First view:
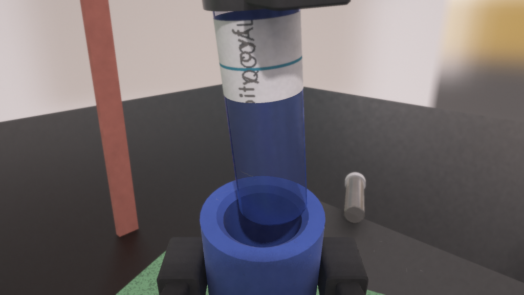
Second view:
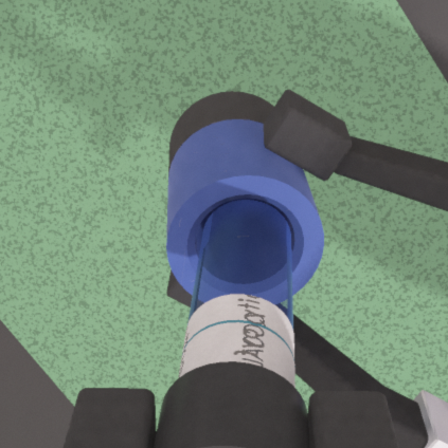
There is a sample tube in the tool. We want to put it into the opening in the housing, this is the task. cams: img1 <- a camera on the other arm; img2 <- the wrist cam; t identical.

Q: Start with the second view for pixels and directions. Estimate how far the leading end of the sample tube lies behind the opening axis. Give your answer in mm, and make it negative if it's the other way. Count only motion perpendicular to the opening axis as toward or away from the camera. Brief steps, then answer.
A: The second view: tip at [247, 235], opening at [245, 246]
The first view: tip at [273, 205], opening at [262, 212]
Let g be the gap along the axis, d the offset away from the second view's camera, and s the offset to the right in the second view
s ≈ 0.6 mm
In the second view it looks -2.1 mm out along the axis: 0.52 g + 0.85 d = -2.1
In the first view it looks 1.8 mm out along the axis: 0.74 g - 0.42 d - 0.52 s = 1.8
Solving: g = 1.1 mm, d = -3.1 mm
Answer: -3.1
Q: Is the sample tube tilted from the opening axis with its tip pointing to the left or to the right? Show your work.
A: Tip at [247, 235]
50 mm back along its center line: [233, 425]
If it were straight, that would be at [275, 417]
The difference has a component of 43.0 px to the left
At about 7.21 px/mm, that's 43.0 / 7.21 = 6.0 mm
Its rear end leans asin(6.0 / 50) = 7° that way, so its tip points to the right
Answer: right
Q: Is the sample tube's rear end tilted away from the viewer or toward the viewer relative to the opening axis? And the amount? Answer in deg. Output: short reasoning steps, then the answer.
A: Tip at [247, 235]
50 mm back along its center line: [233, 425]
If it were straight, that would be at [275, 417]
The difference has a component of 3.3 px away from the viewer
At about 5.41 px/mm, that's 3.3 / 5.41 = 0.6 mm
Its rear end leans asin(0.6 / 50) = 1° that way, so its tip points toward the viewer
Answer: away, 1°
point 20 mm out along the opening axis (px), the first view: [262, 145]
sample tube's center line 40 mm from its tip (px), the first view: [259, 47]
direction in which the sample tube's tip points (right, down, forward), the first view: [0.08, 0.89, 0.45]
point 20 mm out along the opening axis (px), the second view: [254, 305]
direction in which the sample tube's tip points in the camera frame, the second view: [0.06, -0.48, 0.88]
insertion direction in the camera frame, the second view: [-0.06, -0.45, 0.89]
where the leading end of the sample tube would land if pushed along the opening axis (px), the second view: [246, 232]
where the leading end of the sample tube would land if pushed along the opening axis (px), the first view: [273, 208]
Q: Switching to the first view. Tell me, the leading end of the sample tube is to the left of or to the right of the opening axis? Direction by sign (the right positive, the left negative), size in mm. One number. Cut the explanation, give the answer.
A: 2.7
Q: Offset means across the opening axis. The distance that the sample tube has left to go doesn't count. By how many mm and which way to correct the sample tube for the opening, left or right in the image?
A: 2.7 mm left
